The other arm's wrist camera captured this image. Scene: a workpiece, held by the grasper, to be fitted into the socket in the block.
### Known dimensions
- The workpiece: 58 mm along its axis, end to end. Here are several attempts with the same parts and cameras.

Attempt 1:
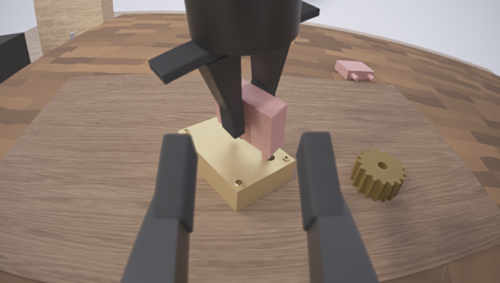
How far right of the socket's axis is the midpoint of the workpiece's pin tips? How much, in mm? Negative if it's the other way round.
-5

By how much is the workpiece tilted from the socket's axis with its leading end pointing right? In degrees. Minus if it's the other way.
5

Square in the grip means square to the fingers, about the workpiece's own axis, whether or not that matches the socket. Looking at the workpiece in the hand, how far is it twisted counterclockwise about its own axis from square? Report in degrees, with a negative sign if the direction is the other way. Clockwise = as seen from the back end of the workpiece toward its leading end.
9

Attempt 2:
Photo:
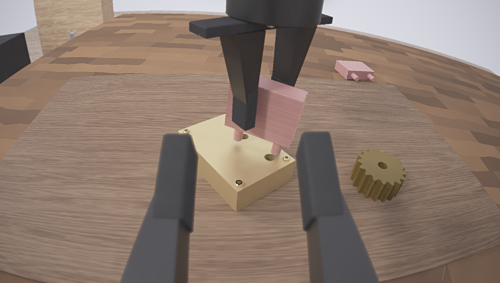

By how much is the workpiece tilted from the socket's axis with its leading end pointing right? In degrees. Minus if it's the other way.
-4

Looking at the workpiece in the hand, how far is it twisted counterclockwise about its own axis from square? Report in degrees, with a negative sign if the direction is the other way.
30

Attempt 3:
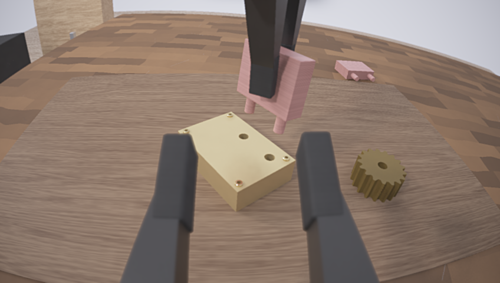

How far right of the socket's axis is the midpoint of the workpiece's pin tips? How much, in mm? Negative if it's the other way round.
3

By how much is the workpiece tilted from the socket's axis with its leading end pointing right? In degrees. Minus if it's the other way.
-5

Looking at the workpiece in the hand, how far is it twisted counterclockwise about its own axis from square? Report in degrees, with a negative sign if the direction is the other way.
-25

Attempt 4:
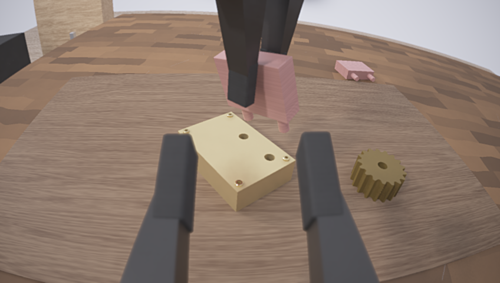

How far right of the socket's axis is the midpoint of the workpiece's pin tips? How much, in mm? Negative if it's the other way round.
6

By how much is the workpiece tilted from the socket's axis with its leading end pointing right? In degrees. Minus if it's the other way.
16

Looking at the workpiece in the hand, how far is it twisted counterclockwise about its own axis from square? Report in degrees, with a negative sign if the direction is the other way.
-1

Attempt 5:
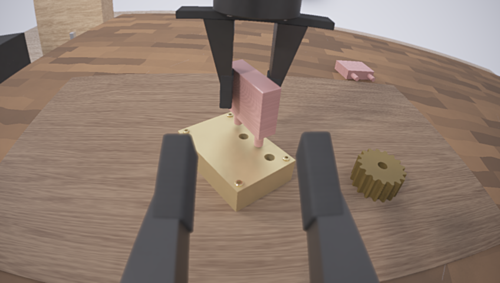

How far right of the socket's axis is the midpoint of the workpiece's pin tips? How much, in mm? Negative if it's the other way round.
-8

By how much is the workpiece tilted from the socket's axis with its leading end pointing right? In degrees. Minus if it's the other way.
1

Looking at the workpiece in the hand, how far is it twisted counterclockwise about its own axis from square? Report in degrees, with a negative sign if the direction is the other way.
31

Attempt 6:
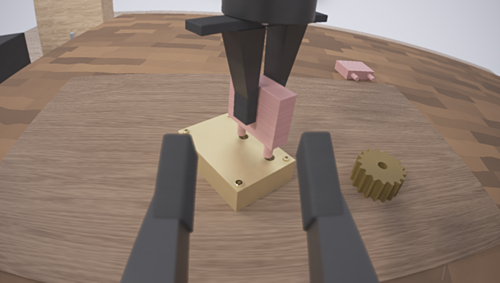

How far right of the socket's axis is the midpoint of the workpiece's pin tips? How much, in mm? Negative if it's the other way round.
-2

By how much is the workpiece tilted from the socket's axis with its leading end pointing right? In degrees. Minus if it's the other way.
-1

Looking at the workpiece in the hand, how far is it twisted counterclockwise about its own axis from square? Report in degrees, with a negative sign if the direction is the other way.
0

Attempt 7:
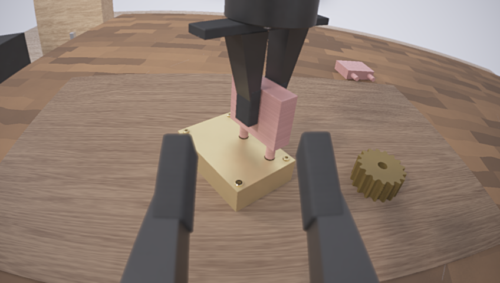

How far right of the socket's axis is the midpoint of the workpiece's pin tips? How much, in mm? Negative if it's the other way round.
0

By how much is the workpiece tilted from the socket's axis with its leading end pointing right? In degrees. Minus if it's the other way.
0

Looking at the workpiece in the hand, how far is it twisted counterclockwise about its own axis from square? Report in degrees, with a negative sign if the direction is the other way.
0

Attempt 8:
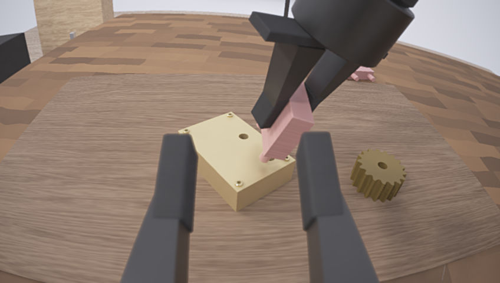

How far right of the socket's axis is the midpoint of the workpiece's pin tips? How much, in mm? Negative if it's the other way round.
4

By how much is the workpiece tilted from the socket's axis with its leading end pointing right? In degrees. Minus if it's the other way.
-19

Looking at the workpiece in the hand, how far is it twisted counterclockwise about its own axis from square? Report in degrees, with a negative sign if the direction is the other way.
-24
